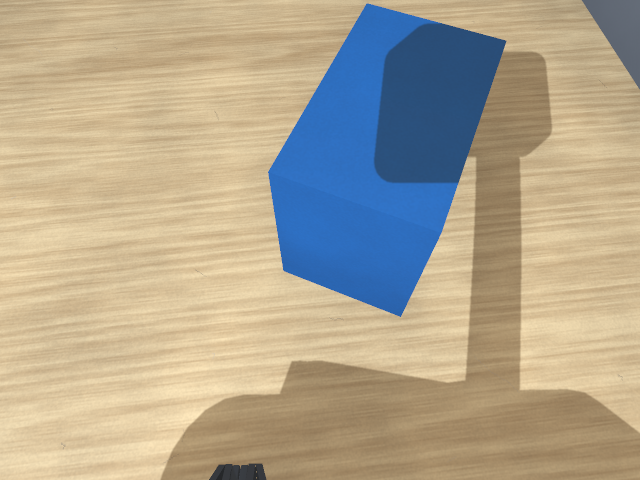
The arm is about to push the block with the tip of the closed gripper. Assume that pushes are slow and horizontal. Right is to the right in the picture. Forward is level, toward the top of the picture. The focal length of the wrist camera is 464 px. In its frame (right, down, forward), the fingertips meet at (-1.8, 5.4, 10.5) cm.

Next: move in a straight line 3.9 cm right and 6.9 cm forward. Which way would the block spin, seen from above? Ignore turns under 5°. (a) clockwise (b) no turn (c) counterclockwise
c

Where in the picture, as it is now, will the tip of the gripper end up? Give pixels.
(391, 217)

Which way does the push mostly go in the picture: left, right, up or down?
up

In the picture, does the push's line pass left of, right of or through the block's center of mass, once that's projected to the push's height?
Right of it
